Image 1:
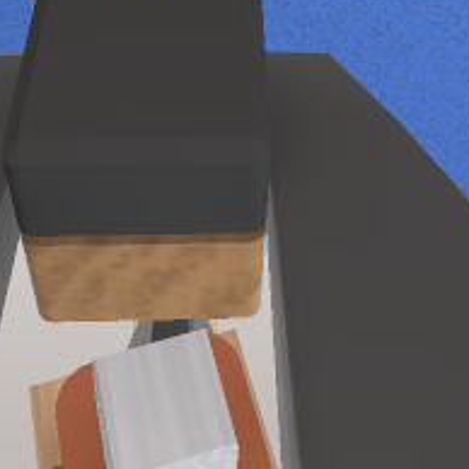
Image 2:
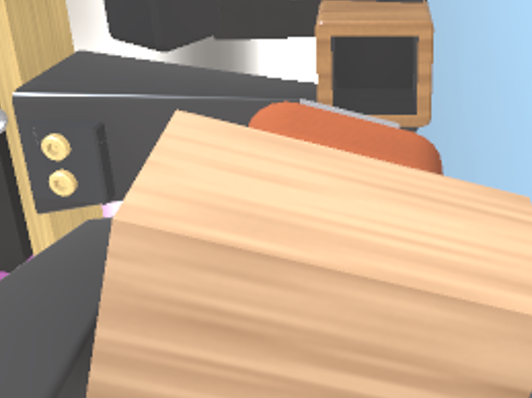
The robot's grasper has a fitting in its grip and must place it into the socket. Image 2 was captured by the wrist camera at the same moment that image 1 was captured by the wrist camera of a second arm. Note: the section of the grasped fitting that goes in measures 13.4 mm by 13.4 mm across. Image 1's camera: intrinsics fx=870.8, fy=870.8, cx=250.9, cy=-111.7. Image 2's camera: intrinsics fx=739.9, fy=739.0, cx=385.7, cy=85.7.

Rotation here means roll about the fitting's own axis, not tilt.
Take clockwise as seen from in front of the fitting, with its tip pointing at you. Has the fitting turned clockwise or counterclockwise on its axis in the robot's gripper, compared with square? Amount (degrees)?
counterclockwise, 15°
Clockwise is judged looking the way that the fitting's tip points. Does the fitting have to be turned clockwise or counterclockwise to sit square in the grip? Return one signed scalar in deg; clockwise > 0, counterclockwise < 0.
-15
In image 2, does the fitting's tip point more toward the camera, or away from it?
away
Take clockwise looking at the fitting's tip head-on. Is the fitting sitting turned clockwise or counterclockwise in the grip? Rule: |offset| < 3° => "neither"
counterclockwise
